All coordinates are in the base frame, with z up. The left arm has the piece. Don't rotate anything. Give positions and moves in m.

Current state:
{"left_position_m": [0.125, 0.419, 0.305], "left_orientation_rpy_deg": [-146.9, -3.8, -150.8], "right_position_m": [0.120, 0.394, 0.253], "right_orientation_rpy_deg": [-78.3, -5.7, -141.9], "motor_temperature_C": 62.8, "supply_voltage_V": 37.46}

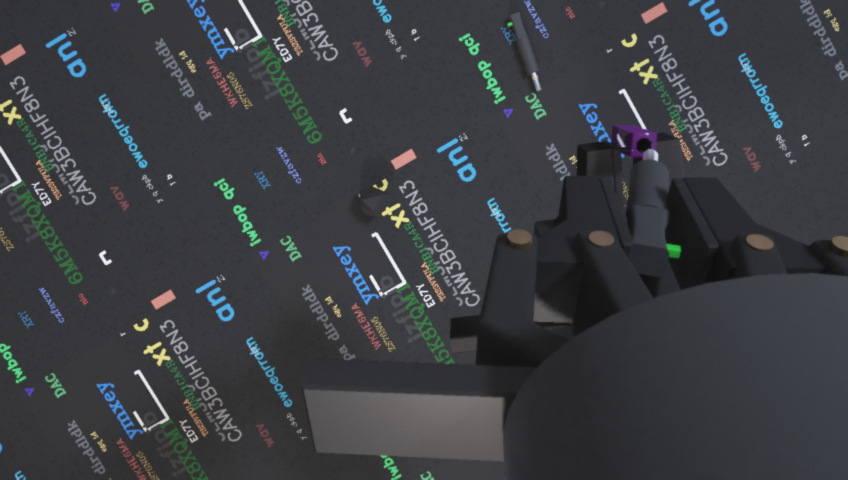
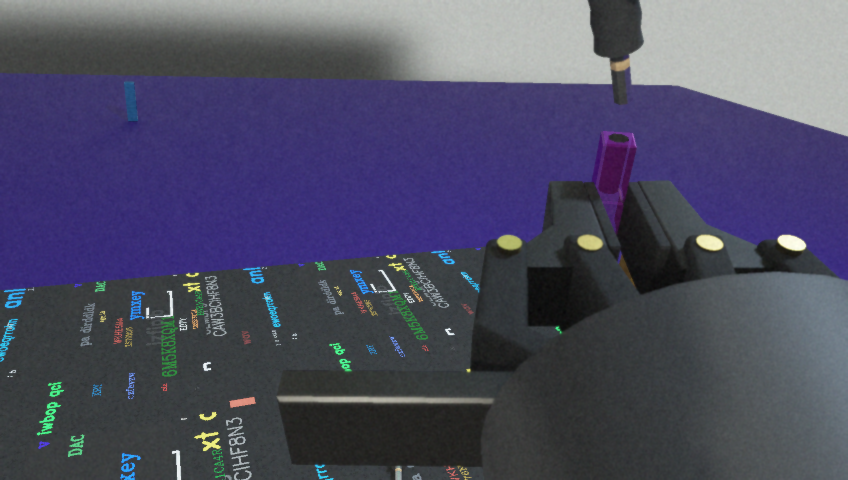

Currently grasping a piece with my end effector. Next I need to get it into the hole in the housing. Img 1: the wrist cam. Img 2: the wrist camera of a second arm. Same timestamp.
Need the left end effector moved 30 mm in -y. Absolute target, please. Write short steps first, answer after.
Now at [0.125, 0.419, 0.305]
Move by [0.000, -0.030, 0.000]
x: 0.125 + 0.000 = 0.125
y: 0.419 - 0.030 = 0.389
z: 0.305 + 0.000 = 0.305
=> [0.125, 0.389, 0.305]
